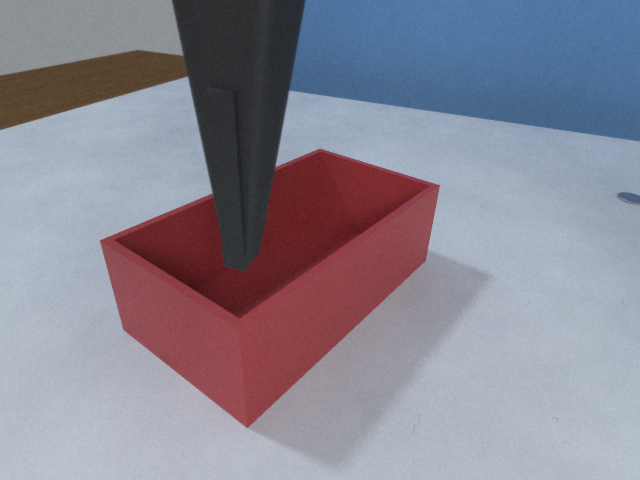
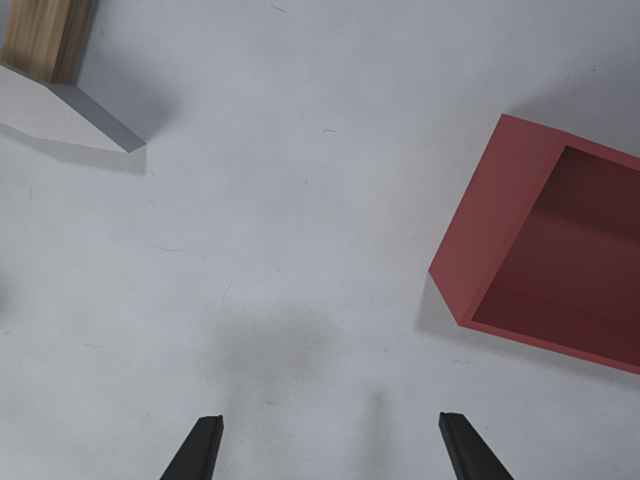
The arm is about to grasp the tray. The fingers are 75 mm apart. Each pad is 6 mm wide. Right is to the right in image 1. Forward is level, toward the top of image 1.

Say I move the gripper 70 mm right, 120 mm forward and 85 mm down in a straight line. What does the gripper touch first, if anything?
The tray
